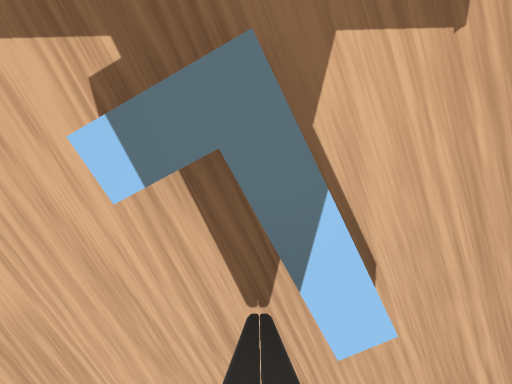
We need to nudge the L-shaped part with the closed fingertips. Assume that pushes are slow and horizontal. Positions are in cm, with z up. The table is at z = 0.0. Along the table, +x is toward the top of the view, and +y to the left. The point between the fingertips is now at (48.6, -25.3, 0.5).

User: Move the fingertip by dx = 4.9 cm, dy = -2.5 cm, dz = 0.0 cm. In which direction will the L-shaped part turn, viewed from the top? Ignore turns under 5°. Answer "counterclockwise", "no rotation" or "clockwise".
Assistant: counterclockwise
